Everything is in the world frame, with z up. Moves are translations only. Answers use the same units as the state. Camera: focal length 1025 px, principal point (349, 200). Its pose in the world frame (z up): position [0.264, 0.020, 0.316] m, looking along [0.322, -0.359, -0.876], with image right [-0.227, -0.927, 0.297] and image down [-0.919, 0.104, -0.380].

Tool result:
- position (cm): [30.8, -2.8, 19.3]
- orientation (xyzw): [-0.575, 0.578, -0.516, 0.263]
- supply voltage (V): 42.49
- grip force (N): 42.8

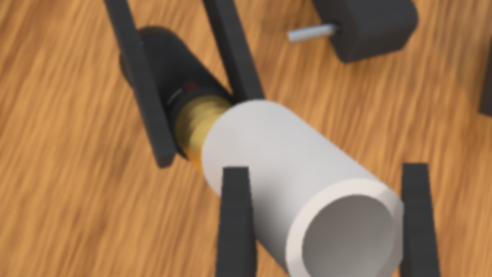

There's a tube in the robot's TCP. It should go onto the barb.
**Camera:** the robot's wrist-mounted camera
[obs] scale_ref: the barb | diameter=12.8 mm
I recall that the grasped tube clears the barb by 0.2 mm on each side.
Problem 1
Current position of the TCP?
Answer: [30.8, -2.8, 19.3]
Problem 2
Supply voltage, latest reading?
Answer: 42.49 V
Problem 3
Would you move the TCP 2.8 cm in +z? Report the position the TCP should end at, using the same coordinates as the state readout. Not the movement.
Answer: [30.8, -2.8, 22.1]
